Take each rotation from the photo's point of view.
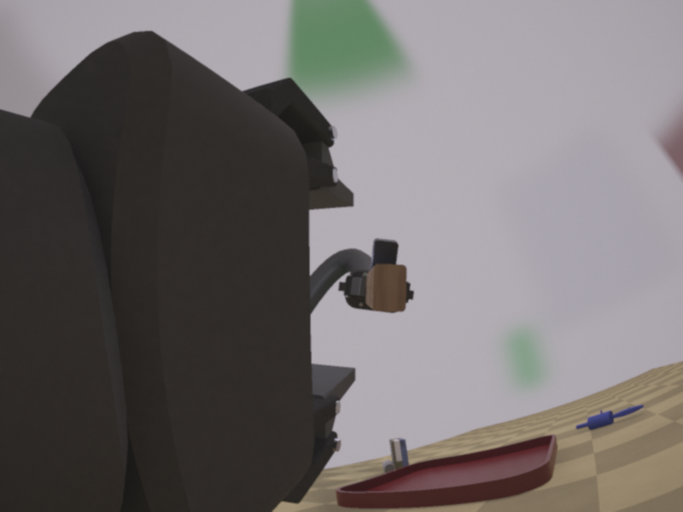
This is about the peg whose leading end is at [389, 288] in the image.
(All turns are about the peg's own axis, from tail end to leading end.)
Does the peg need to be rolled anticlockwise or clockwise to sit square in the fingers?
clockwise
